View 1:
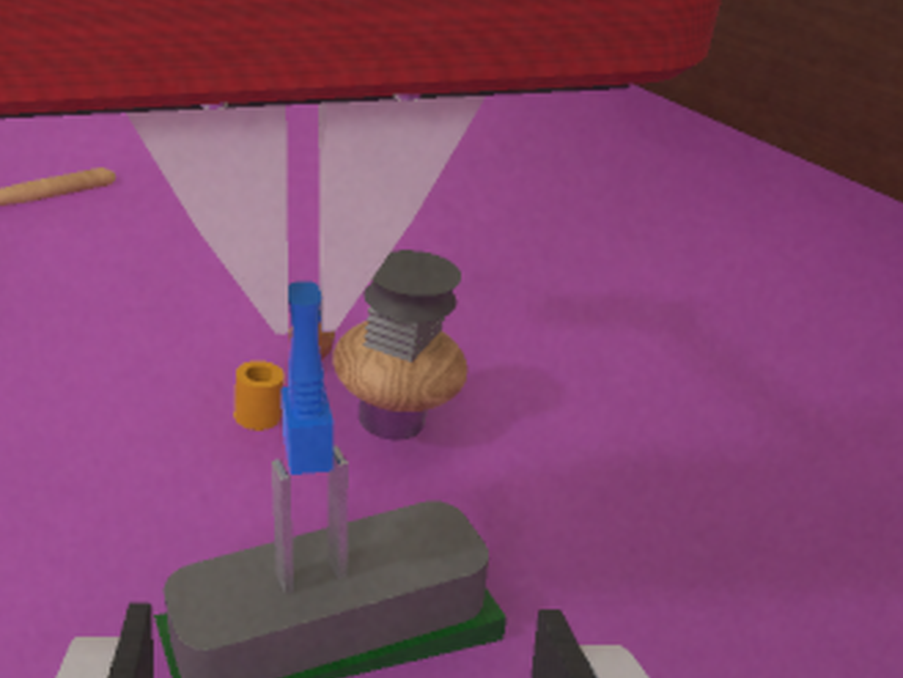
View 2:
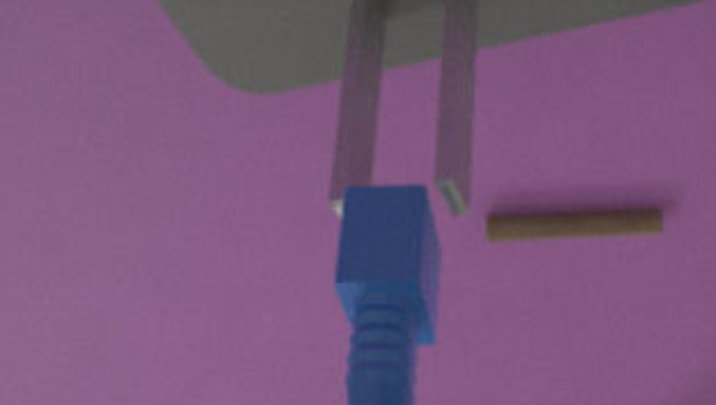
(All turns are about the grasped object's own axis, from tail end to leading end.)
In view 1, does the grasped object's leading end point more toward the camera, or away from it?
Away
